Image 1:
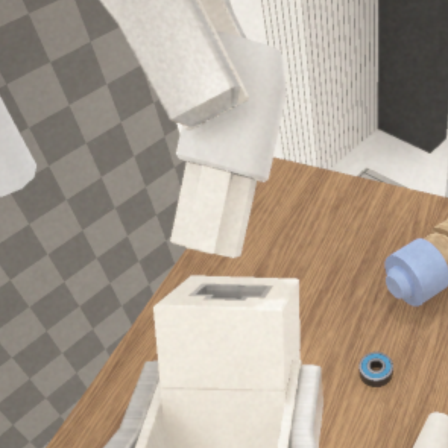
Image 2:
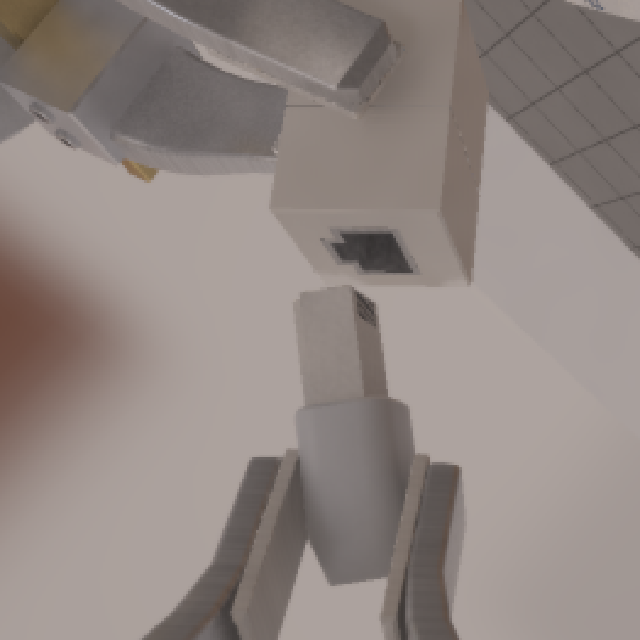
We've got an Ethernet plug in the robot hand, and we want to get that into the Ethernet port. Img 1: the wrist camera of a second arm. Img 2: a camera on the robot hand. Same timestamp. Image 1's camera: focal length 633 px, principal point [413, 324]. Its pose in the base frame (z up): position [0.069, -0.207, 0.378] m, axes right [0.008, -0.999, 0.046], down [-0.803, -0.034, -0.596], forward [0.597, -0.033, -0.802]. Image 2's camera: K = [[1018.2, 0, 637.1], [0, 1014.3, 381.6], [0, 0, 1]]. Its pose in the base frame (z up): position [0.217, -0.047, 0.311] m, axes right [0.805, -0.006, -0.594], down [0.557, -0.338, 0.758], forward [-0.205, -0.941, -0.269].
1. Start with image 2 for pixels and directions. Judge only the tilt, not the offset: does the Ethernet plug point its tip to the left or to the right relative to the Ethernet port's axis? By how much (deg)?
left, 13.7°

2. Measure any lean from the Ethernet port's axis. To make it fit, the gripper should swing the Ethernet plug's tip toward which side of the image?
Right

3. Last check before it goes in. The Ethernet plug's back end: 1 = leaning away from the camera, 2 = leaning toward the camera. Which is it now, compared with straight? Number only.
1

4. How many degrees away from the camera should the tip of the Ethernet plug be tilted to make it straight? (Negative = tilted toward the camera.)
8.5°

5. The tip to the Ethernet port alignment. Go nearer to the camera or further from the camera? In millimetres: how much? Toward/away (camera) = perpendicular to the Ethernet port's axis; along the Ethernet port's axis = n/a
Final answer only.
further, 2.5 mm

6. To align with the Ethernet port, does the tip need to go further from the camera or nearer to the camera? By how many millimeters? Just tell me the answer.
further, 2.5 mm
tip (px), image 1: [206, 250]
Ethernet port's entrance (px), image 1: [232, 290]
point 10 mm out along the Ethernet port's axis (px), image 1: [230, 240]
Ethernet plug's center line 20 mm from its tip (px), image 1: [228, 143]
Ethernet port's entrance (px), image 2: [377, 252]
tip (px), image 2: [339, 297]
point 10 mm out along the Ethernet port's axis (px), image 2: [369, 317]
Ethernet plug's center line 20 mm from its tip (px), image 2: [357, 444]
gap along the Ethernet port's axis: 8.6 mm
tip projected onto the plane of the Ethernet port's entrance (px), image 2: [347, 239]
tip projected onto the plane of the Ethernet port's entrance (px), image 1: [209, 294]

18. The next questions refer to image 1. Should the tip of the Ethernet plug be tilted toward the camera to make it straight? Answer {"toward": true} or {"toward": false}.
{"toward": false}

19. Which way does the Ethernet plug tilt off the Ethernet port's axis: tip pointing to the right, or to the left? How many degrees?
left, 14.5°

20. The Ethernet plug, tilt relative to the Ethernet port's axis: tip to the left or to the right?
left
